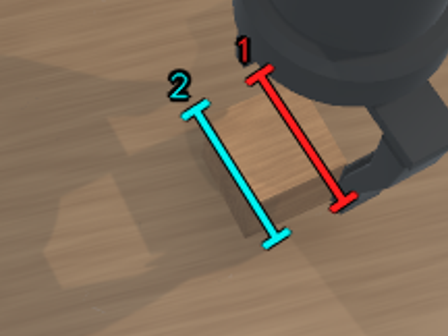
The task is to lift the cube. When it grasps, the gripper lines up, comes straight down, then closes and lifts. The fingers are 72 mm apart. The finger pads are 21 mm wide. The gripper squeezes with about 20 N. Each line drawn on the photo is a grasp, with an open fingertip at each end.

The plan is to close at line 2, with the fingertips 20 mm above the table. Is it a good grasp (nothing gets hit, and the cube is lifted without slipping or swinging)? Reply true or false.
true
